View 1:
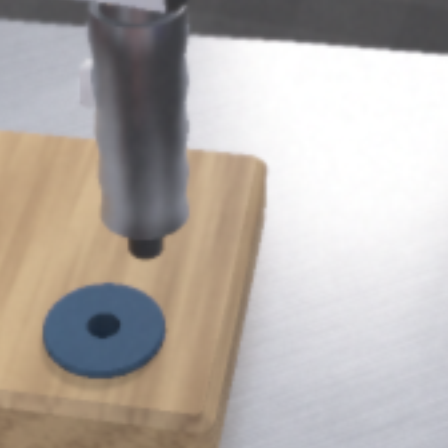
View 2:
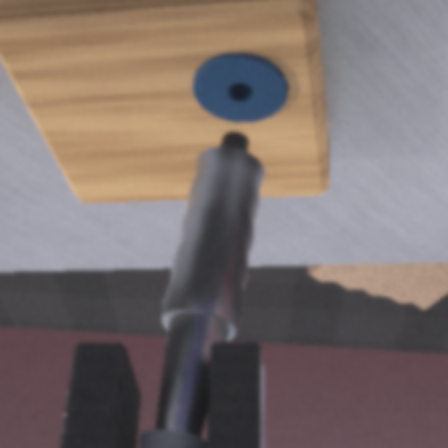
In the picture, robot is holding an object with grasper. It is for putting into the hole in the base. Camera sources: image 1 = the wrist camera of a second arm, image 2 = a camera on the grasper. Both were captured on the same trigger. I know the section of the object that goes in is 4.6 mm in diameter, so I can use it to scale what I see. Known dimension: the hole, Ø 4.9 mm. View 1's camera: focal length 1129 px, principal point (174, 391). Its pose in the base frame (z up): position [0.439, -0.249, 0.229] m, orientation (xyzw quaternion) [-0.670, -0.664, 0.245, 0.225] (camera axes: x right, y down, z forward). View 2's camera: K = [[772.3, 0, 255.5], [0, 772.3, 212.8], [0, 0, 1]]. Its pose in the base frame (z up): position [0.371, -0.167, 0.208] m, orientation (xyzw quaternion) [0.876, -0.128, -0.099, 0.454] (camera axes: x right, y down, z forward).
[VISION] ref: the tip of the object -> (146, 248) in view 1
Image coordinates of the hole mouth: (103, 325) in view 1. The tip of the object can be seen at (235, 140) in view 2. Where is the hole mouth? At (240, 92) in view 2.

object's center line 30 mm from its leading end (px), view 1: (138, 34)
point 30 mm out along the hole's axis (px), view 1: (84, 159)
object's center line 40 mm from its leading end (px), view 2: (190, 370)
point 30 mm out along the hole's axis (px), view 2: (227, 228)
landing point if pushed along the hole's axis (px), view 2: (242, 62)
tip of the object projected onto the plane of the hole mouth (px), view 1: (152, 340)

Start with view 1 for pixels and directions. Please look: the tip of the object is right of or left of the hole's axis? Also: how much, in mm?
right, 6.7 mm

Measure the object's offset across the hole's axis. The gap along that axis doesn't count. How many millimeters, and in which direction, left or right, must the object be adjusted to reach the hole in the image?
6.7 mm, left

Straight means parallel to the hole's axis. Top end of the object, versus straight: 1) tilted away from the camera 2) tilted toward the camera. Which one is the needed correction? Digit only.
2

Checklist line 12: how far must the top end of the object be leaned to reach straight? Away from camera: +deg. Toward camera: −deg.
-4°

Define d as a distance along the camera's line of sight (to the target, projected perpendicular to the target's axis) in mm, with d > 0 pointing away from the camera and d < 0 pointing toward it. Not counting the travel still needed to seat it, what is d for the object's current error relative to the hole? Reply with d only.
-3.6

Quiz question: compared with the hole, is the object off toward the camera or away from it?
Toward it

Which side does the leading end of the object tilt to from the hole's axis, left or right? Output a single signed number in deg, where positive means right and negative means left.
-2

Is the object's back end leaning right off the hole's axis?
yes
